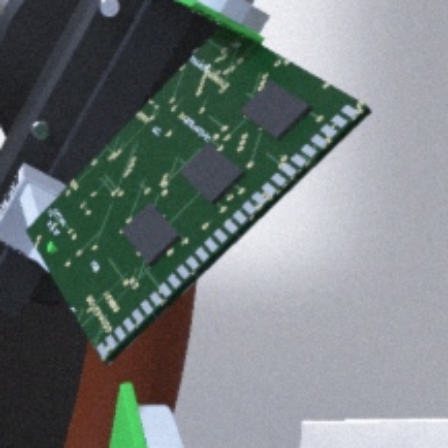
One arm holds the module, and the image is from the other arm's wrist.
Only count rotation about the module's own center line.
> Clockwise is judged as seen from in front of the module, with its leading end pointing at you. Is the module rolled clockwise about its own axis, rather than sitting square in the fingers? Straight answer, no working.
Yes

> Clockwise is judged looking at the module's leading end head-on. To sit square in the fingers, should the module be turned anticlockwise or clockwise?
Anticlockwise
